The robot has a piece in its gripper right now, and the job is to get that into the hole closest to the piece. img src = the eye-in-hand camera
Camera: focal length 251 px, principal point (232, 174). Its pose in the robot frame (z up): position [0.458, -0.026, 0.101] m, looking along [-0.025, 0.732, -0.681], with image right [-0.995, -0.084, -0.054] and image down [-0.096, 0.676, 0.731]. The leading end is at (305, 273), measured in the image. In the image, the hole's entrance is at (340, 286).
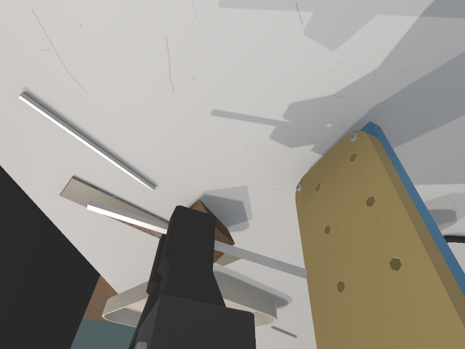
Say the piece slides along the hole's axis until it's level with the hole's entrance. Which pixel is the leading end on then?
(342, 283)
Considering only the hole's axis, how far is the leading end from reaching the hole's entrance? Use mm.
16.1 mm
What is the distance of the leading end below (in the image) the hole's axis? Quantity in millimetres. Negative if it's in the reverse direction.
-1.2
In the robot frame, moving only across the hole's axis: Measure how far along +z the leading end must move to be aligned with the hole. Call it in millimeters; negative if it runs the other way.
0.7
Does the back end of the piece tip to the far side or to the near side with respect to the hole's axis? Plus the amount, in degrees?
Far side, 17°
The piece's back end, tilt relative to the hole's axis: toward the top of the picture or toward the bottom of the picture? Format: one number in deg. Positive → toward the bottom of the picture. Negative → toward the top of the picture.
-3
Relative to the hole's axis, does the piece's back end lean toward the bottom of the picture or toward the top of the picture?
Up
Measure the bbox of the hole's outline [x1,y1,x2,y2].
[336, 281, 344, 292]
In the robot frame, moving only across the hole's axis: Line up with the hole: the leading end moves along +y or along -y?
+y
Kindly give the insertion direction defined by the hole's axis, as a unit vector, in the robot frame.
[-0.94, 0.35, 0.00]
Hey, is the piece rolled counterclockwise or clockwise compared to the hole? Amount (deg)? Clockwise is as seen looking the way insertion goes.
Hard to tell from this view: somewhere between 27° clockwise and 5° counterclockwise. I'd look again from closer, or from another side.
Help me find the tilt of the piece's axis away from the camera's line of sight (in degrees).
70°
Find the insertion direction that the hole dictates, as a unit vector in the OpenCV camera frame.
[0.90, 0.33, 0.28]
